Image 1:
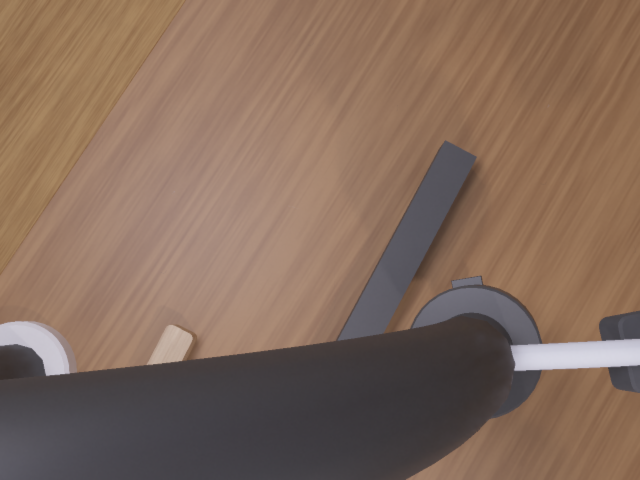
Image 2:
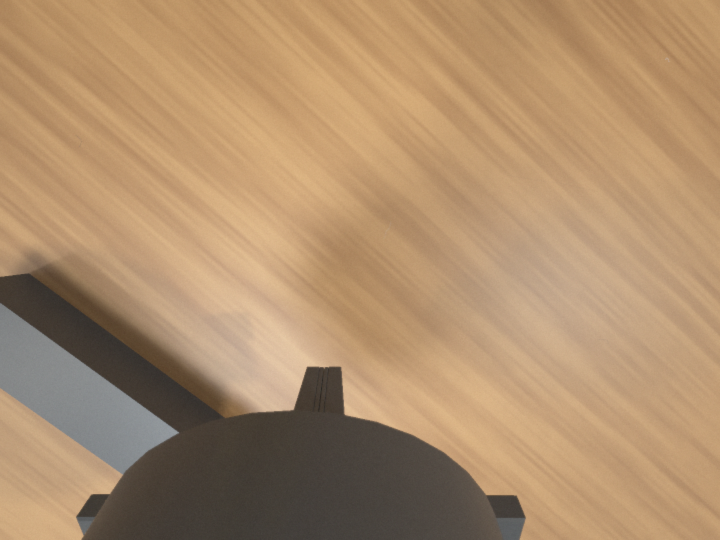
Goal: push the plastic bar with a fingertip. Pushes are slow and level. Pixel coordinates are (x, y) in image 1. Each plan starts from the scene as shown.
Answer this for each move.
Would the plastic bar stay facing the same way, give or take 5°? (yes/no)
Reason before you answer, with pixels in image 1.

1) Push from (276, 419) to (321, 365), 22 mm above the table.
Center of mass: (387, 283)
Looking along the push, its line passes 2 mm right of the center of mass.
That leaves almost no lever to turn it.
Answer: yes

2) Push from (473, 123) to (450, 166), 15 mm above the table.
Center of mass: (387, 283)
The line of the push goes through the center of mass.
That leaves almost no lever to turn it.
Answer: yes

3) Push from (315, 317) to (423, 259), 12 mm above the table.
Center of mass: (387, 283)
Looking along the push, its line passes 3 mm left of the center of mass.
That leaves almost no lever to turn it.
Answer: yes
